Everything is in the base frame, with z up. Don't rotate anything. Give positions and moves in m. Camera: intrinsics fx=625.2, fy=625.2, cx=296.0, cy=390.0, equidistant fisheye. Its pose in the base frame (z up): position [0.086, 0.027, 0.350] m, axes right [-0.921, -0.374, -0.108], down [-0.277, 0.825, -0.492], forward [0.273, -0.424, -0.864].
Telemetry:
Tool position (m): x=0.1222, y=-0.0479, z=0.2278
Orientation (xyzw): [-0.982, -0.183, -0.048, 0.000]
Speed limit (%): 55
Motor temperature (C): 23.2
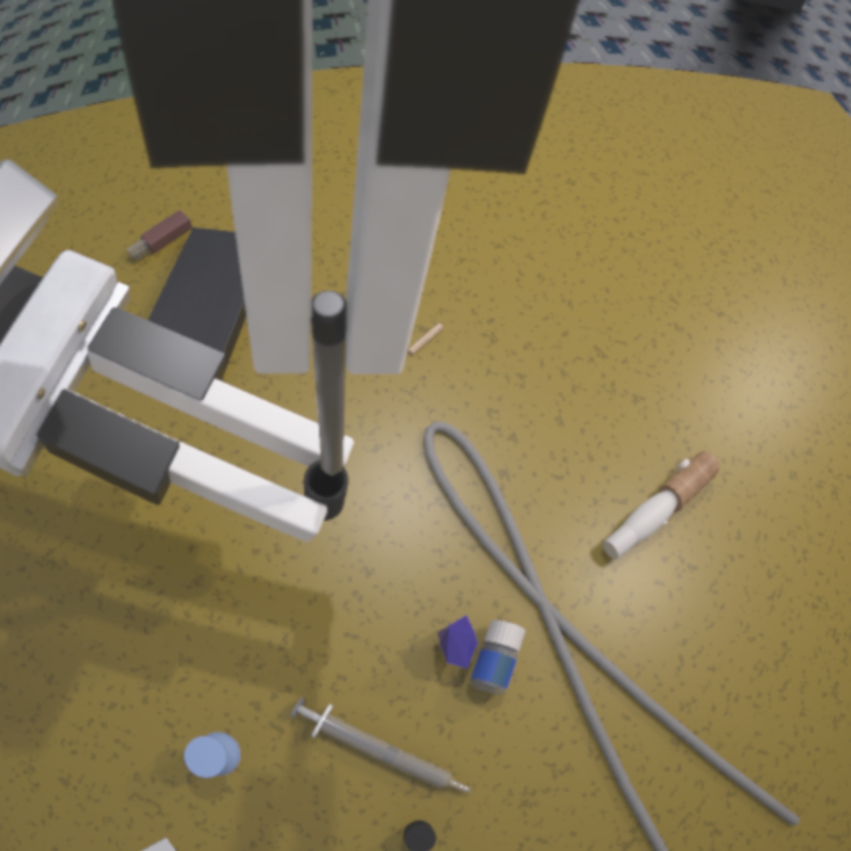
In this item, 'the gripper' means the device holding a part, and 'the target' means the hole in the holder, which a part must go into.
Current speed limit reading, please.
55%
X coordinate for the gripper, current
0.1222 m
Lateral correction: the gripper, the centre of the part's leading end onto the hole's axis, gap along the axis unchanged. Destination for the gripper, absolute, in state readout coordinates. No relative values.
x=0.1243, y=-0.0472, z=0.2280
